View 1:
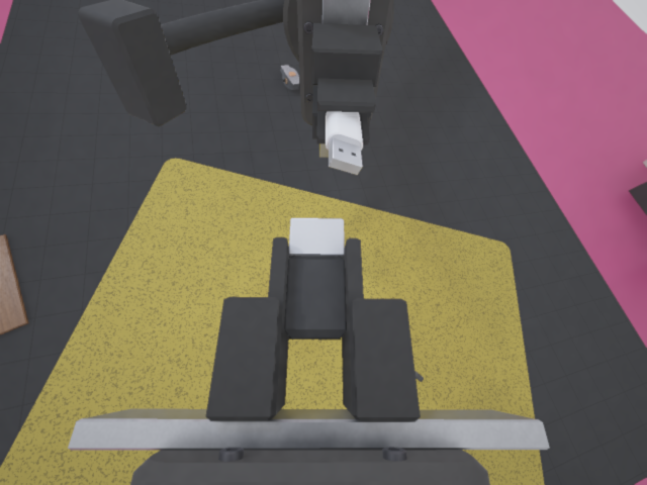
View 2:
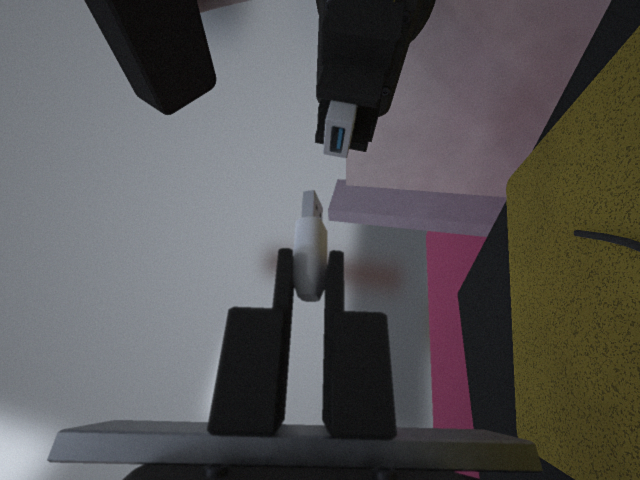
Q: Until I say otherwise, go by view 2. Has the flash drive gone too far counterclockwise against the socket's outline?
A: Yes
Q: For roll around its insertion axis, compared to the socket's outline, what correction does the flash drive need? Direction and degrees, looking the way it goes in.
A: Clockwise 18°
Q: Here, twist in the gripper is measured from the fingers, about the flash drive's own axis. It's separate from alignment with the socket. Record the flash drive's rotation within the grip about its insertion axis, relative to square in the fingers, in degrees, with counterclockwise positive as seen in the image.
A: +18°
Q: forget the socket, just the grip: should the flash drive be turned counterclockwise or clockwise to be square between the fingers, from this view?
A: clockwise
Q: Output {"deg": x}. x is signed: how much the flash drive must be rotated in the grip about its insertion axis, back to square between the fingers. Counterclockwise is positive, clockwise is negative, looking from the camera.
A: {"deg": -18}
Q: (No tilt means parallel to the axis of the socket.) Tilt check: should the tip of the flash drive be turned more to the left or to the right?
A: right
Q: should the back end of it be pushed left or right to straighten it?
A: left
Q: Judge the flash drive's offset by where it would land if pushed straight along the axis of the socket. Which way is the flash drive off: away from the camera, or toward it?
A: away
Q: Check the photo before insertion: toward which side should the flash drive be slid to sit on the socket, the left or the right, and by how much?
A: The right, 3.2 mm
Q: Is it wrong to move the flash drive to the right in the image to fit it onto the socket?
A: No
